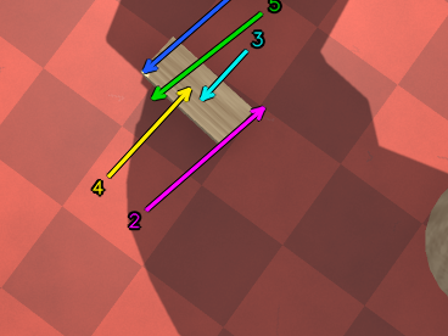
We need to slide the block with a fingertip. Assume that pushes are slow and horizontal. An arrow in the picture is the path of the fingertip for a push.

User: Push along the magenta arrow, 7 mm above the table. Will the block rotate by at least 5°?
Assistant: Yes.
